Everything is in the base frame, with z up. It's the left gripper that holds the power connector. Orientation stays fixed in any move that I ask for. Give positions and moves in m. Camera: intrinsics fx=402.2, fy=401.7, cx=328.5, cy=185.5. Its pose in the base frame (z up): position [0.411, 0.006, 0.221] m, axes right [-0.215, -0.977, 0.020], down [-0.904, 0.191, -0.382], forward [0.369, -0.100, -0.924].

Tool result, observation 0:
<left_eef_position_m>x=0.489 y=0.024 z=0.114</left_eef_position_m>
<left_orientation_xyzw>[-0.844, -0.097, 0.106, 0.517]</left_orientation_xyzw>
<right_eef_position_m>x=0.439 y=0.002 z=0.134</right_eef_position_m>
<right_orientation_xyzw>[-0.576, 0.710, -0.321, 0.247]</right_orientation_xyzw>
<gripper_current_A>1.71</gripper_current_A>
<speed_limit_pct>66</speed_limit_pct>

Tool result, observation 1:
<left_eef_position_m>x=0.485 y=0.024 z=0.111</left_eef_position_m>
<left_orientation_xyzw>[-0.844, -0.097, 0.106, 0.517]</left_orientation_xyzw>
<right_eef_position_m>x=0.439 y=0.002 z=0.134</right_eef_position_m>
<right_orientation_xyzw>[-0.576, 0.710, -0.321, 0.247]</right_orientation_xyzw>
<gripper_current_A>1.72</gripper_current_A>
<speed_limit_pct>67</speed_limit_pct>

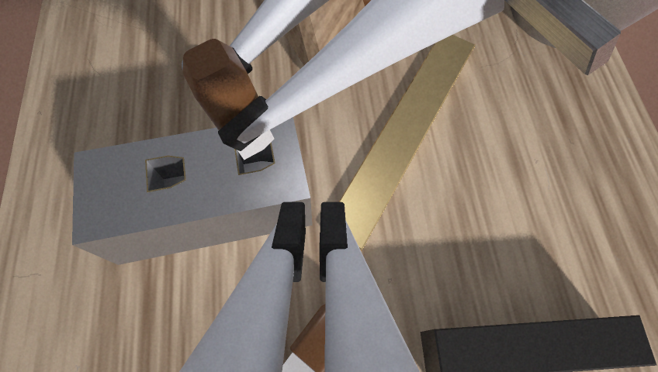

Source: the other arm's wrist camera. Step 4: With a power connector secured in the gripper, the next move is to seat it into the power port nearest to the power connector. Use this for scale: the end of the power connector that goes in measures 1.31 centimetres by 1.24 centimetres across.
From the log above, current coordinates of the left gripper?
x=0.485 y=0.024 z=0.111
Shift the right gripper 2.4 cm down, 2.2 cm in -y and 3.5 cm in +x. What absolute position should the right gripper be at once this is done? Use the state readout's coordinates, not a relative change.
x=0.474 y=-0.020 z=0.110
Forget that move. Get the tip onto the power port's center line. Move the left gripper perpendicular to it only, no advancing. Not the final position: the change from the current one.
x=-0.002 y=0.001 z=0.000
